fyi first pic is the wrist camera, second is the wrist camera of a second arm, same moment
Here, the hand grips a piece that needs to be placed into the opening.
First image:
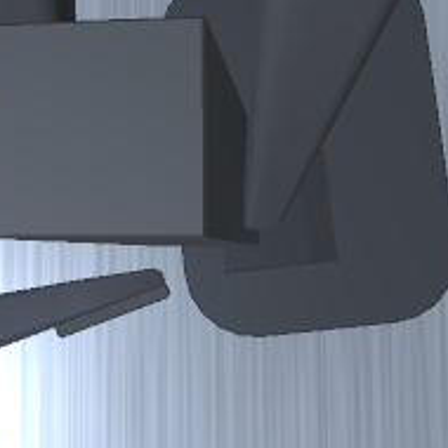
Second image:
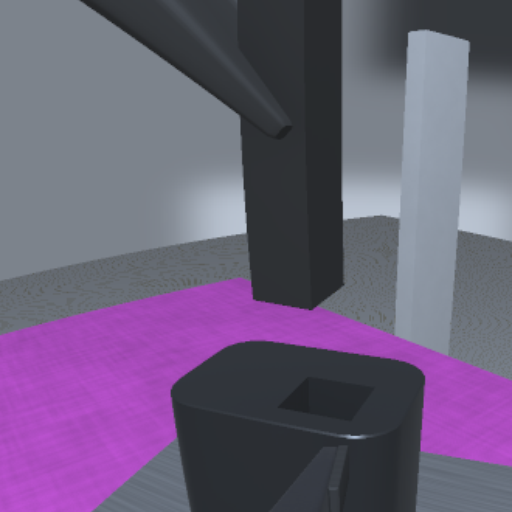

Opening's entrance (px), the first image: (274,211)
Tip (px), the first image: (207,194)
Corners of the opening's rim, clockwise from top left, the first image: (213,162), (323,149), (337,261), (225,273)
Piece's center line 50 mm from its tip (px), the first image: (151,160)
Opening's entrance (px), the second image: (327,397)
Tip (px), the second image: (299,293)
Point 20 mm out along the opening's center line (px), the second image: (327,325)
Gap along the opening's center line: 31.6 mm
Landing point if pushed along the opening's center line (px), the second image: (302,416)
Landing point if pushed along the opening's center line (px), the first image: (206,207)

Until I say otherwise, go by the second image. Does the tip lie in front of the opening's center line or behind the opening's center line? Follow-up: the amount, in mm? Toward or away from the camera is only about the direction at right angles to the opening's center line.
In front, 10.4 mm

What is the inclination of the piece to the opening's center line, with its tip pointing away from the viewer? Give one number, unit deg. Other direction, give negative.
6

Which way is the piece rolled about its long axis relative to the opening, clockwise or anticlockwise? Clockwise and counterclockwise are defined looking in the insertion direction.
Clockwise

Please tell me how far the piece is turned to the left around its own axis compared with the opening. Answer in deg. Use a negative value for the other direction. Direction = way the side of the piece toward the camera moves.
6

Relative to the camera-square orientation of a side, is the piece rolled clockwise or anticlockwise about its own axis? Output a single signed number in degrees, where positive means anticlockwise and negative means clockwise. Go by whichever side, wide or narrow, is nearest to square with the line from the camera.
-32

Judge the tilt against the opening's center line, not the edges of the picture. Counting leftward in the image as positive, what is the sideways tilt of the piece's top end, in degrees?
2°

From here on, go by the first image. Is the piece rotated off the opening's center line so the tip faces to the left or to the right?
Right

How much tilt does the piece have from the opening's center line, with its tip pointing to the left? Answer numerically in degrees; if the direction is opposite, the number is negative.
-6

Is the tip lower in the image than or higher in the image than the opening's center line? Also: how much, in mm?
Higher, 0.6 mm
